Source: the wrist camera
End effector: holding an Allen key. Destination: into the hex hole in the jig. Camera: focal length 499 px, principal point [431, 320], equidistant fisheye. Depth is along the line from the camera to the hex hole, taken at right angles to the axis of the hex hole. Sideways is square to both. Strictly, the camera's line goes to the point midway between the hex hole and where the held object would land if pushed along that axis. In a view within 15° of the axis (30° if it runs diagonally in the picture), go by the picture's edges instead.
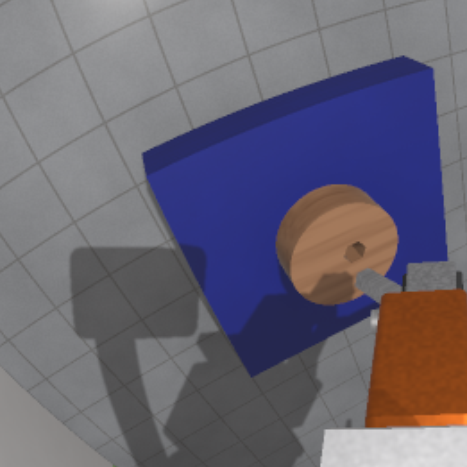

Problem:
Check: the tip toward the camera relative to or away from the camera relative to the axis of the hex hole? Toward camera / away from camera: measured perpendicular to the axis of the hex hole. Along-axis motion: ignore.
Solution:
toward
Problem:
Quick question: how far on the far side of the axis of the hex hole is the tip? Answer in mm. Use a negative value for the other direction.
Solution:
-5.7
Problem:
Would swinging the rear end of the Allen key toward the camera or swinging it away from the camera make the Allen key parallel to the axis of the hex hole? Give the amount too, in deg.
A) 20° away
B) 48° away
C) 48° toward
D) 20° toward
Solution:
A
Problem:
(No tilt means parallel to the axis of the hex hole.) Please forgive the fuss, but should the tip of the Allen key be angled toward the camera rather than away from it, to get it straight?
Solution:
Yes
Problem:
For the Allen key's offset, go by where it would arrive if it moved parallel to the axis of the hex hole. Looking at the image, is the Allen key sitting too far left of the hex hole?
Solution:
Yes
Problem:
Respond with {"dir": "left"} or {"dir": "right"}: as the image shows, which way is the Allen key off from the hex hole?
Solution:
{"dir": "left"}
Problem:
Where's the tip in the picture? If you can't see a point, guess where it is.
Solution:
[365, 280]
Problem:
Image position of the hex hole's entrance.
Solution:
[355, 252]
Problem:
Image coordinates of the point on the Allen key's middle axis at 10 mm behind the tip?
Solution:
[377, 287]
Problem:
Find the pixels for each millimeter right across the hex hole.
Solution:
2.7
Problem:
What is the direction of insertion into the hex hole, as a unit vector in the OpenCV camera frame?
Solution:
[-0.54, -0.60, 0.59]
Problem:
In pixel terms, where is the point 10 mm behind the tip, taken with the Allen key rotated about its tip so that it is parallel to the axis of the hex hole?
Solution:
[380, 297]
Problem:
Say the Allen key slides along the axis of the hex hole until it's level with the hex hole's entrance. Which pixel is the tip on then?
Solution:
[340, 249]
